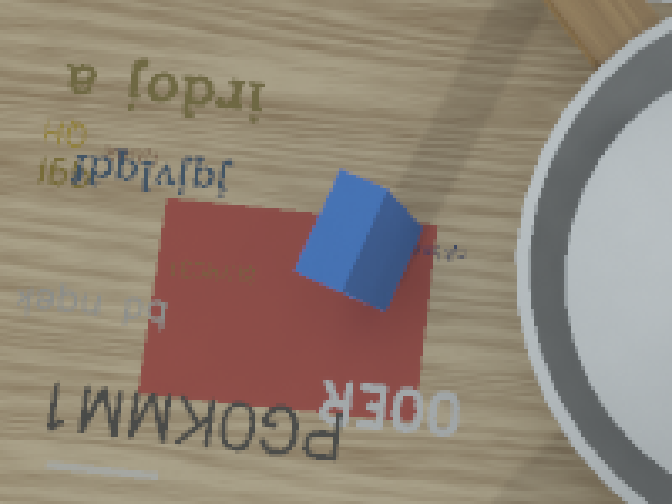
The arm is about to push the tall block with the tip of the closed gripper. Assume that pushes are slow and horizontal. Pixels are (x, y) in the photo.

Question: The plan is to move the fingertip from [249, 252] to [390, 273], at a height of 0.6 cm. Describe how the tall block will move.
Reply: It slides, and turns counterclockwise by about 45° (seen from above).
